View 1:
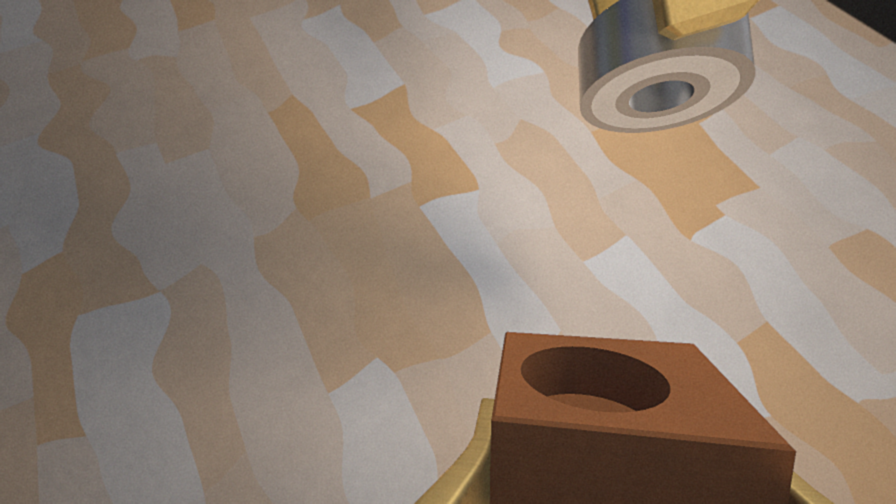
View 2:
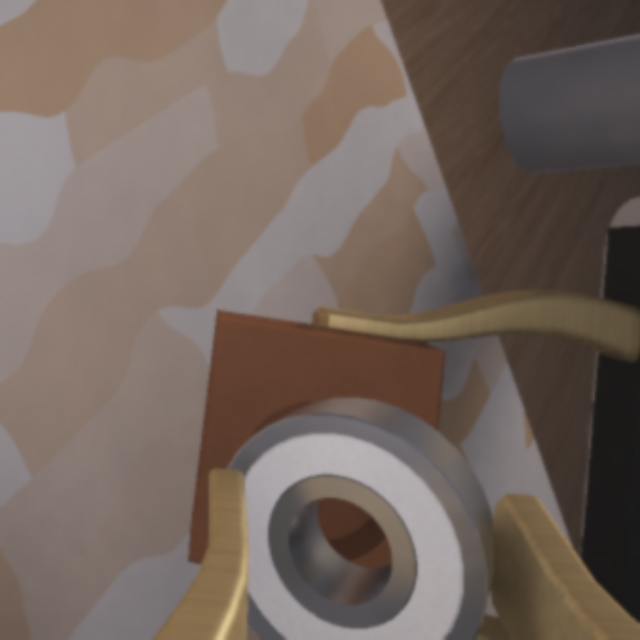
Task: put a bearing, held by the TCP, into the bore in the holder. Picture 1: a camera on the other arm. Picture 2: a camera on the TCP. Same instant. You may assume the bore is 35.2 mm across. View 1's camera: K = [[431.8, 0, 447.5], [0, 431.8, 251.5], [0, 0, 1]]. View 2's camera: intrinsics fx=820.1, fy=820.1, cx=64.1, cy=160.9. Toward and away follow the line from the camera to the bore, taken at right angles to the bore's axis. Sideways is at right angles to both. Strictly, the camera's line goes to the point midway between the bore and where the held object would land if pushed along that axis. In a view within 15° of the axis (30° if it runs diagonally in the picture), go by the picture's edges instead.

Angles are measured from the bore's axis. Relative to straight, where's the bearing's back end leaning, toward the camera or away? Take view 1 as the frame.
It's leaning away from the camera.

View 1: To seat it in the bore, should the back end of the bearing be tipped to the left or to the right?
right

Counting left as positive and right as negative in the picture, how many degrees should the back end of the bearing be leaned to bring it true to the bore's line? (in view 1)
-7°

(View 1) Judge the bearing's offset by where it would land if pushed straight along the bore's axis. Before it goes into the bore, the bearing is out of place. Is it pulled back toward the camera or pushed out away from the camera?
Pushed out

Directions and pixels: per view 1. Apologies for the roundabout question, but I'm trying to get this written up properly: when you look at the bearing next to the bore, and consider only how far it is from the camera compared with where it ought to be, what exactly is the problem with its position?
It's too far from the camera
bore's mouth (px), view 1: (591, 374)
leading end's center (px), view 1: (660, 97)
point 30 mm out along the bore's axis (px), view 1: (599, 256)
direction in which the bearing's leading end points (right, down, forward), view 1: [-0.02, 0.98, -0.19]
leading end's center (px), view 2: (362, 519)
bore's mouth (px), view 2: (319, 482)
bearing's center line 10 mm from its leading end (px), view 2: (347, 539)
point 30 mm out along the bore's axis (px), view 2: (340, 525)
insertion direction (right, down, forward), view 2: [0.17, 0.11, 0.98]
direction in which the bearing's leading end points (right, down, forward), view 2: [0.52, 0.10, 0.85]
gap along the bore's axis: 66 mm
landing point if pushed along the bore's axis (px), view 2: (309, 426)
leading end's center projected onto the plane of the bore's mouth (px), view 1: (638, 371)
